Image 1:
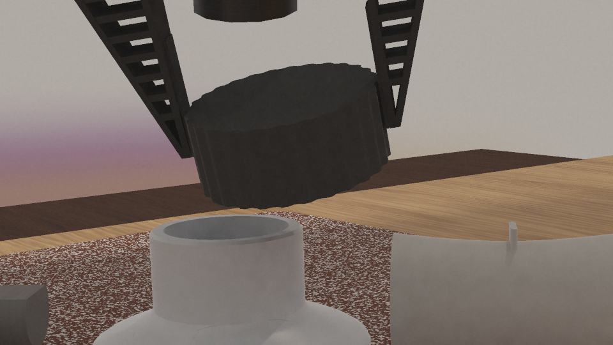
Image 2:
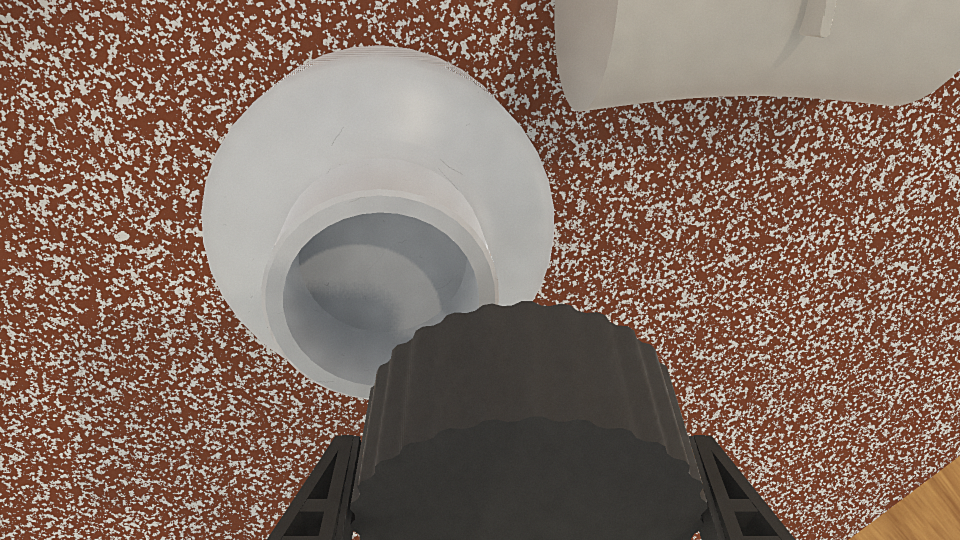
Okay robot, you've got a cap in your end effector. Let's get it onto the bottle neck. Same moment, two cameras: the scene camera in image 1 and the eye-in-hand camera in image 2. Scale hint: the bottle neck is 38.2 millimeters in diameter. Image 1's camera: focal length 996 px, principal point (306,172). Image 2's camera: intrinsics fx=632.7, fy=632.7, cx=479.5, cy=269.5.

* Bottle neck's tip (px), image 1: (226,227)
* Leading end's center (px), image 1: (295,167)
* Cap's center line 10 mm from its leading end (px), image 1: (287,127)
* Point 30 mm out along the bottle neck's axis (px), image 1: (221,106)
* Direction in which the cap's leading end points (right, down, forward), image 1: [0.19, 0.91, 0.36]
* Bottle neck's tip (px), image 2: (383,304)
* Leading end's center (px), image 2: (520,412)
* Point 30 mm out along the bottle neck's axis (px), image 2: (380,419)
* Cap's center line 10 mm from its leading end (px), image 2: (523,471)
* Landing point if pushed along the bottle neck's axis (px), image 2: (502,354)
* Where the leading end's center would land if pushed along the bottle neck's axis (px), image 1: (298,235)
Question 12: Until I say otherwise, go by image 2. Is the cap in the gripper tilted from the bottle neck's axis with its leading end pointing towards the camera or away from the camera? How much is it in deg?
14 deg towards
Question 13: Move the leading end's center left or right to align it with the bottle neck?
Left
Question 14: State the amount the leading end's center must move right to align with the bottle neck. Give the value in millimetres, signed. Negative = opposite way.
-18.4
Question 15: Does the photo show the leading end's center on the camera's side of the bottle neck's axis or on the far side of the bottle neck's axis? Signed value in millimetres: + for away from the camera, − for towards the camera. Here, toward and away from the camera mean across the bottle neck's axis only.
+13.2
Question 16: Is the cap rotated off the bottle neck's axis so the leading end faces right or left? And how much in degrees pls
9 deg right
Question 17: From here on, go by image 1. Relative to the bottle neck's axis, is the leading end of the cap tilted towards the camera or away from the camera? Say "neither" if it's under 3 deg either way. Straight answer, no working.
Away
